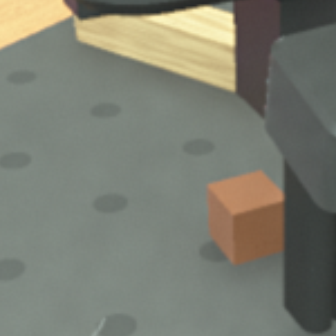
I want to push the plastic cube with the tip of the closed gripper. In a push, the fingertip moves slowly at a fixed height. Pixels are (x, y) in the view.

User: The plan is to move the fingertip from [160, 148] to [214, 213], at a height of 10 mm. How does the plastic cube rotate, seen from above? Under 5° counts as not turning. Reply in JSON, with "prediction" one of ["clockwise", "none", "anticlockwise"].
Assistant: {"prediction": "anticlockwise"}
